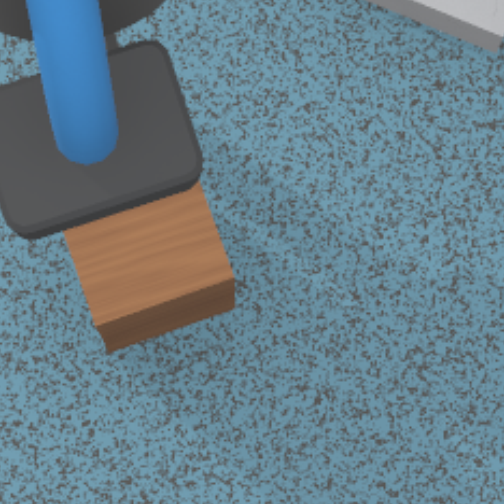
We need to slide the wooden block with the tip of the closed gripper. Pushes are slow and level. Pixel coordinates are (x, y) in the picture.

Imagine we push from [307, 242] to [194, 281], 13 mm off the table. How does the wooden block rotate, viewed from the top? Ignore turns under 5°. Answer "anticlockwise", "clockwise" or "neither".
clockwise
